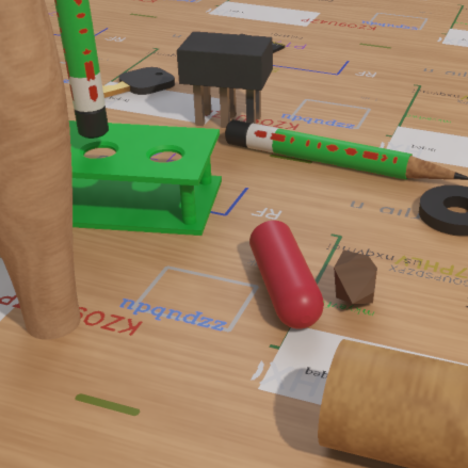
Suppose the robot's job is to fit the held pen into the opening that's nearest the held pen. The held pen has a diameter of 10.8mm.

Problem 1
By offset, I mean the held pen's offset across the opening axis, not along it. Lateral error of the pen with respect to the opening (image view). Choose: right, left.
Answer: Left
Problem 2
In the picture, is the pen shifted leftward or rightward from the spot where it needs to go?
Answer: It's shifted leftward.
